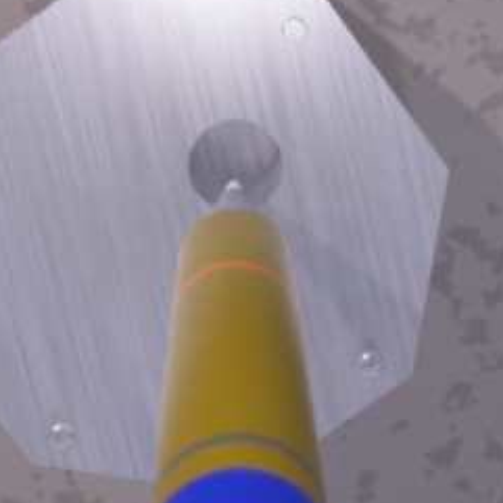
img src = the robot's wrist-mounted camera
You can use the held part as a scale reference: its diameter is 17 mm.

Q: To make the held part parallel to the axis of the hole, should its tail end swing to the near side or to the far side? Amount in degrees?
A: Near side, 2.7°
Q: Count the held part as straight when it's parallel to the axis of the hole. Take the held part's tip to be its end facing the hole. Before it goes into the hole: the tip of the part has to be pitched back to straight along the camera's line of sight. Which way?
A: Away from the lens
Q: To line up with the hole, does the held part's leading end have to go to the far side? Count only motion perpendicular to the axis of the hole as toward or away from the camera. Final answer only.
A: No
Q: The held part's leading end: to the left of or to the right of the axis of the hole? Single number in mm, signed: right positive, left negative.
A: 0
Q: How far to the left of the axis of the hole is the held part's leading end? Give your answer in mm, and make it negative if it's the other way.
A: 0
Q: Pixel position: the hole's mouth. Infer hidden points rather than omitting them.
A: [235, 165]
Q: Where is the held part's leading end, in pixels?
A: [234, 184]
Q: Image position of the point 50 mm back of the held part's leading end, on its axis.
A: [235, 306]
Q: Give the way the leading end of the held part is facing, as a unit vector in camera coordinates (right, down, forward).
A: [-0.02, -0.13, 0.99]
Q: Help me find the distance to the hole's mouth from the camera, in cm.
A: 20.7 cm
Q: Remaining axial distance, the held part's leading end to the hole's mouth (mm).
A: 4 mm
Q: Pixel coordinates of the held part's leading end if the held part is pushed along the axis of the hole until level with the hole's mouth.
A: [233, 179]
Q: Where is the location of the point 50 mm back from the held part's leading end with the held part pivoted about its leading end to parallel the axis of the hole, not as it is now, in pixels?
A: [236, 290]
